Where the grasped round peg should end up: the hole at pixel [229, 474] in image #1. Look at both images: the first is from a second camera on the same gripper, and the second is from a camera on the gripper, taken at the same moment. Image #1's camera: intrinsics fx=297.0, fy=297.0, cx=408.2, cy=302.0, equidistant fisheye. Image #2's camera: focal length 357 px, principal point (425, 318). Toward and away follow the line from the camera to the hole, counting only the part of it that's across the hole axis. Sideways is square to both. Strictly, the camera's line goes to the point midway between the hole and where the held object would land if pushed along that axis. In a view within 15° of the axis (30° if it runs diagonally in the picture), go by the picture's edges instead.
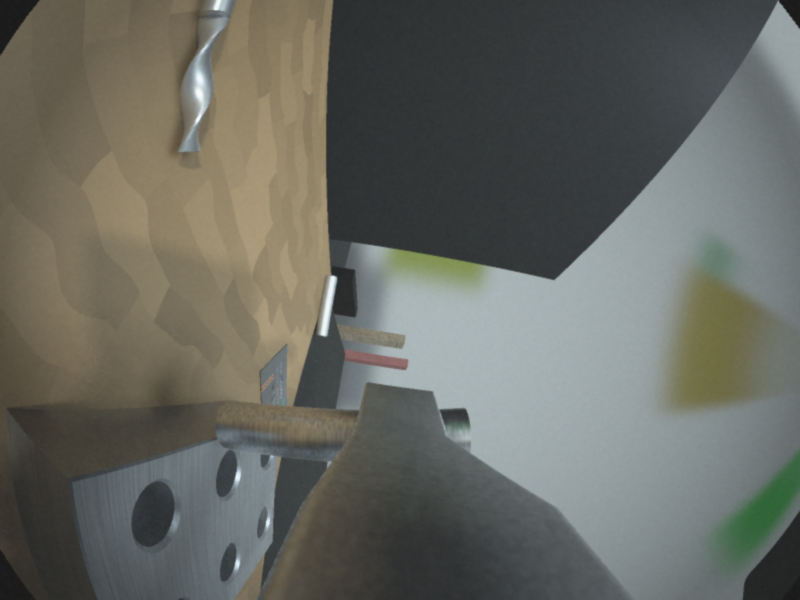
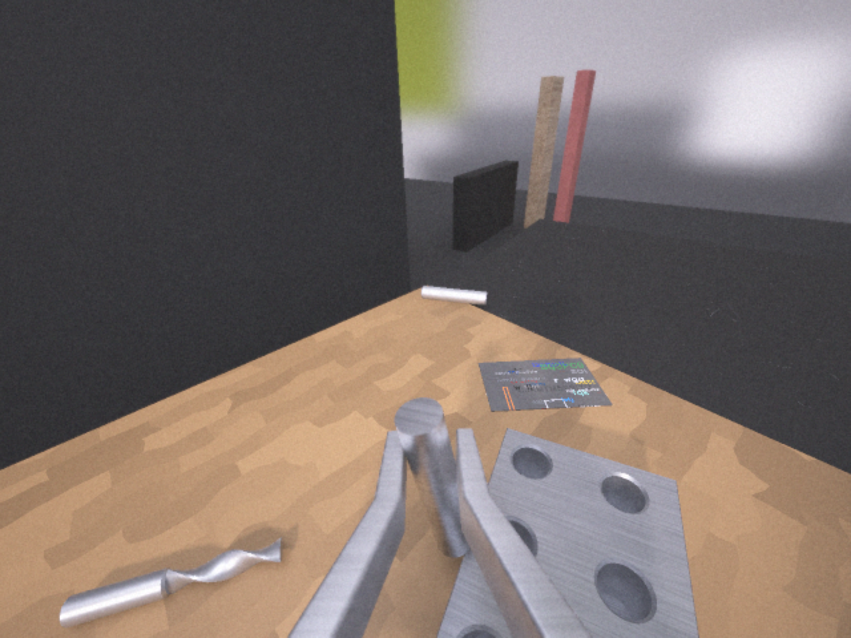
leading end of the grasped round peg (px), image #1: (228, 424)
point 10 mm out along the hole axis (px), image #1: (255, 483)
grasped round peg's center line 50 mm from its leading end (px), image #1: (391, 436)
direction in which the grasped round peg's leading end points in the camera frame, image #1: [-1.00, 0.00, -0.04]
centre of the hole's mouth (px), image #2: (511, 540)
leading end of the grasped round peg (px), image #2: (454, 537)
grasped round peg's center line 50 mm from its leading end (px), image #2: (431, 458)
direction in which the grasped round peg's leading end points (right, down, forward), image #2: [0.19, 0.84, 0.51]
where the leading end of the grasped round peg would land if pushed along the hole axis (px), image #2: (454, 541)
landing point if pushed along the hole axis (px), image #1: (220, 421)

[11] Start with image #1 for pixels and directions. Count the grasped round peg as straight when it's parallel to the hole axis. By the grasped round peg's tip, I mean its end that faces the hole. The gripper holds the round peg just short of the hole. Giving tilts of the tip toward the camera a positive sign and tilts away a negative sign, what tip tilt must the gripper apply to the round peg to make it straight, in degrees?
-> +6.8°

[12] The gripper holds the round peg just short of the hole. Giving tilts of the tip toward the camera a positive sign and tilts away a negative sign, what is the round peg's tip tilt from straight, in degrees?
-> -6.8°

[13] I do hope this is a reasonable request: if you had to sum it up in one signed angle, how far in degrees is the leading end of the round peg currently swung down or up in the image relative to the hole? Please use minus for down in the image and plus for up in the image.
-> -6.7°

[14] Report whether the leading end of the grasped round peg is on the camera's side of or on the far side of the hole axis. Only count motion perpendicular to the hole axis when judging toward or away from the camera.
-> camera's side

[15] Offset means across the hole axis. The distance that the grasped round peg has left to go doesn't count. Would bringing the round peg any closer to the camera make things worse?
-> Yes

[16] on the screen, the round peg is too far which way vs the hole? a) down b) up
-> b

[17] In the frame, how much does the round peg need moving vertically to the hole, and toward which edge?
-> 16.5 mm, toward the bottom edge
